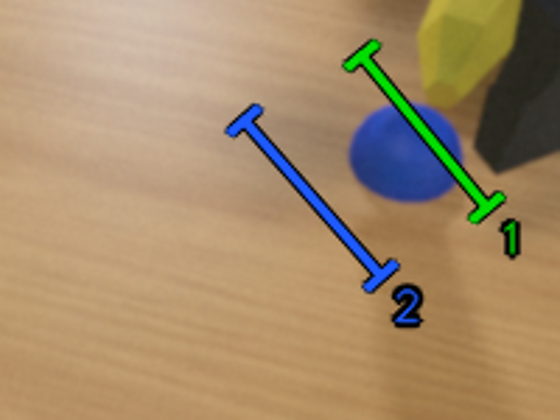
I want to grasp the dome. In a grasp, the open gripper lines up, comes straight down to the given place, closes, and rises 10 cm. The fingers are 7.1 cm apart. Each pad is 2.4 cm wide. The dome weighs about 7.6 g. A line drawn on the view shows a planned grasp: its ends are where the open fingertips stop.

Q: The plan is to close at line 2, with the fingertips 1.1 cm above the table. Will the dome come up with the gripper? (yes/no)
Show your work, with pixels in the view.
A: Open fingertips: [244, 120] and [380, 276]
Way in: clear.
Between the pads: nothing. They close 1.3 cm to the side of it.
Answer: no
